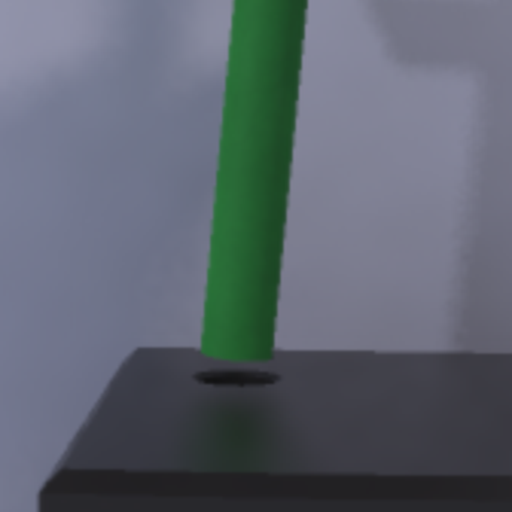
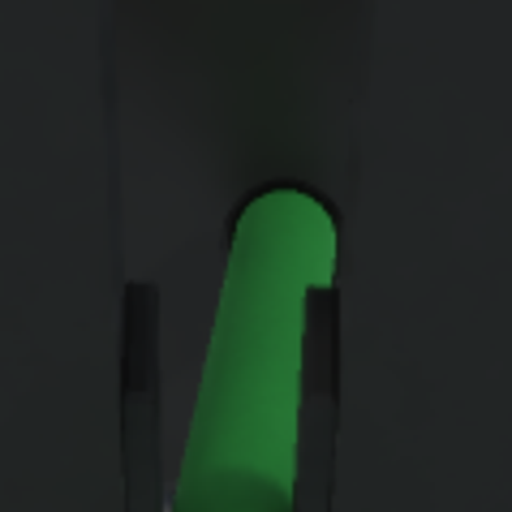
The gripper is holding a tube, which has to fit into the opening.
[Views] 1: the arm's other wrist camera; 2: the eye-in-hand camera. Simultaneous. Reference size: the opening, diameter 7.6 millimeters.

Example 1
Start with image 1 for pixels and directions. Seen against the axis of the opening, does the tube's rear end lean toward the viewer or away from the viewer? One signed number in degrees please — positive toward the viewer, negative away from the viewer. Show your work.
If it were straight, the tube would be seen about 81° from end-on
It's seen about 80° from end-on
Its rear end leans 81 - 80 = 1° toward the viewer, so its tip points away from the viewer
So: 1
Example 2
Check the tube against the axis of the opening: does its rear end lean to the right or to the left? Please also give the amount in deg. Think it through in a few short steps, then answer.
Tip at (236, 354)
30 mm back along its center line: (267, 35)
If it were straight, that would be at (241, 33)
The difference has a component of 26.1 px to the right
At about 10.83 px/mm, that's 26.1 / 10.83 = 2.4 mm
Its rear end leans asin(2.4 / 30) = 5° that way, so its tip points to the left
So: right, 5°
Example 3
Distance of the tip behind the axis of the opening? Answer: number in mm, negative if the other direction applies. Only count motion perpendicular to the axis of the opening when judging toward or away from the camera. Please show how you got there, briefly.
Image 1: tip at (236, 354), opening at (236, 377)
Image 2: tip at (285, 244), opening at (284, 245)
Let g be the gap along the axis, d the offset away from image 1's camera, and s the offset to the right in image 1
s ≈ -0.1 mm
In image 1 it looks 2.2 mm out along the axis: 0.98 g + 0.18 d = 2.2
In image 2 it looks -0.1 mm out along the axis: 0.35 g + 0.93 d - 0.03 s = -0.1
Solving: g = 2.4 mm, d = -1.0 mm
So: -1.0
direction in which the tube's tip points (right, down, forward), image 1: [-0.10, 0.99, 0.14]
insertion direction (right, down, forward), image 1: [-0.02, 0.99, 0.14]
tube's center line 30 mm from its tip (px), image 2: (248, 441)
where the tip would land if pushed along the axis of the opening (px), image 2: (284, 230)
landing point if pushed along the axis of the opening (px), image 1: (236, 379)
